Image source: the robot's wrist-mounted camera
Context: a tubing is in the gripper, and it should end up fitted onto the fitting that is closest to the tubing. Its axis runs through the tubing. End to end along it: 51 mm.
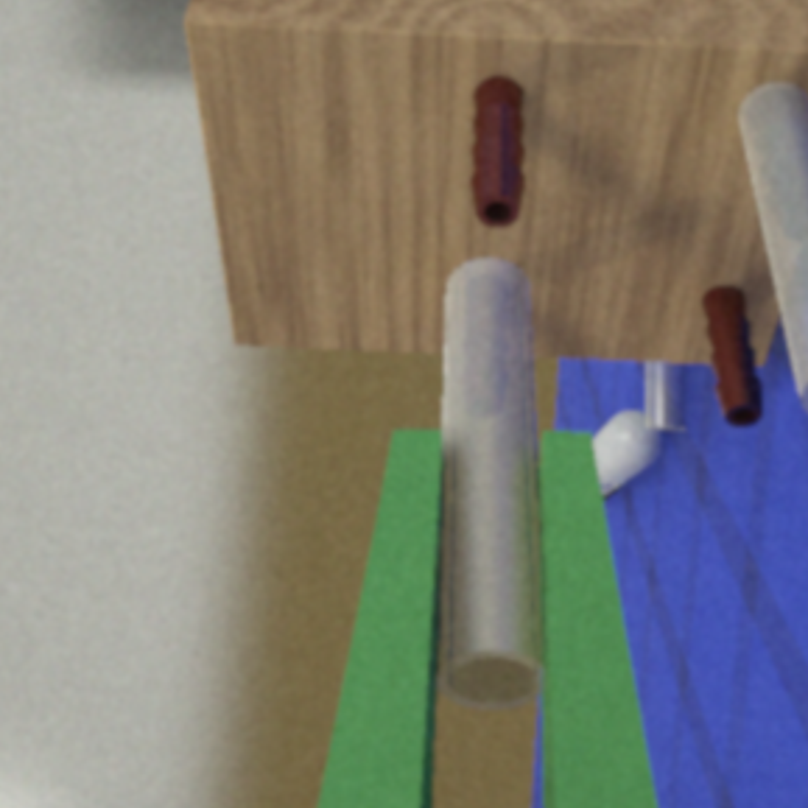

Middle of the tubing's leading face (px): (488, 287)
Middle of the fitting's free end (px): (497, 211)
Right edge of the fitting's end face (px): (520, 212)
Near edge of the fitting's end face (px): (498, 194)
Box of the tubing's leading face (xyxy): [447, 256, 529, 317]
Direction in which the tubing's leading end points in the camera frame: [-0.01, -0.66, 0.75]
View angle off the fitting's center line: 42°
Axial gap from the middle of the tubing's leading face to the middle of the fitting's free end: 12.1 mm
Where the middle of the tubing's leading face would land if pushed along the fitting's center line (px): (489, 218)
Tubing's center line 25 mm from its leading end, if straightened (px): (485, 459)

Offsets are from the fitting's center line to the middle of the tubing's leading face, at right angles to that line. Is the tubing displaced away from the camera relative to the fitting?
Yes

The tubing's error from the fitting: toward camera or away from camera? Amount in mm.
Away from camera, 1.2 mm.

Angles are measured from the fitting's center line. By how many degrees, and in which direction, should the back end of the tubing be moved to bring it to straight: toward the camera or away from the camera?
4°, away from the camera
